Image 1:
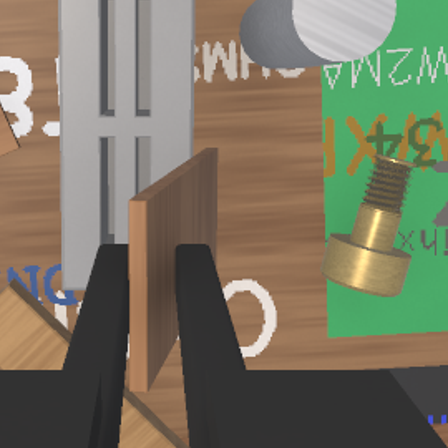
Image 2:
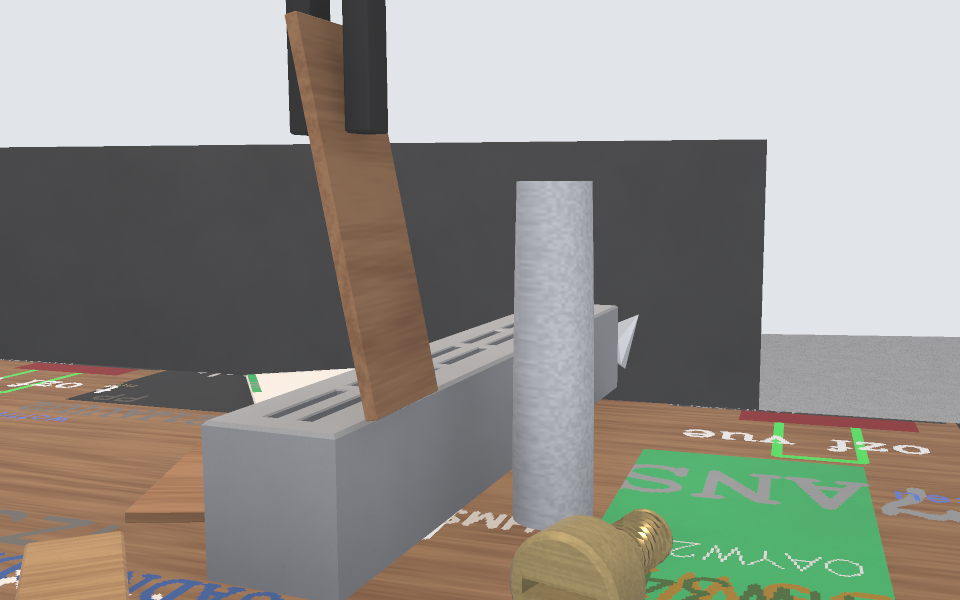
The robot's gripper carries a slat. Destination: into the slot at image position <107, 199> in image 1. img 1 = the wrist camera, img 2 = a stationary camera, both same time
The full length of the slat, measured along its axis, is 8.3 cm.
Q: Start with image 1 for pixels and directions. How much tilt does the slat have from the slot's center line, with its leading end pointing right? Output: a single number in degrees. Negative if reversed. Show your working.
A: Leading end at [211, 208]
50 mm back along its center line: [176, 251]
If it were straight, that would be at [229, 250]
The difference has a component of 53.0 px left
At about 5.36 px/mm, that's 53.0 / 5.36 = 9.9 mm
Its tail end leans asin(9.9 / 50) = 11° that way, so its leading end points right
So: 11
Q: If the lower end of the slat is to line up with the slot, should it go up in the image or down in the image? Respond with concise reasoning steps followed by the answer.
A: Leading end at [211, 208], slot at [107, 199]
Gap along the axis ≈ 1.9 mm
Pushed straight in, it lands at [211, 207]
Its miss has a component of 7.8 px down in the image
Scale that way ≈ 4.01 px/mm
Offset = 7.8 / 4.01 = 1.9 mm
So: up
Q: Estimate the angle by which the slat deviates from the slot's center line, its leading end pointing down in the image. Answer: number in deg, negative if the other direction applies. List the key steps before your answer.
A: Leading end at [211, 208]
50 mm back along its center line: [176, 251]
If it were straight, that would be at [229, 250]
The difference has a component of 1.8 px down in the image
At about 5.25 px/mm, that's 1.8 / 5.25 = 0.3 mm
Its tail end leans asin(0.3 / 50) = 0° that way
So: 0
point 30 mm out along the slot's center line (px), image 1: [100, 220]
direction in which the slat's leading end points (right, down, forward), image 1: [0.20, -0.17, 0.96]
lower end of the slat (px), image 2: [404, 405]
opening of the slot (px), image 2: [308, 402]
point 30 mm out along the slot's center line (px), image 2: [305, 272]
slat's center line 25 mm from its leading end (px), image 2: [382, 292]
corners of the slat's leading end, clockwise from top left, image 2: [365, 421], [427, 392], [438, 390], [377, 420]
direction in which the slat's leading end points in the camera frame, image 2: [0.19, 0.98, 0.04]
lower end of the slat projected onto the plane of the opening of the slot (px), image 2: [404, 413]
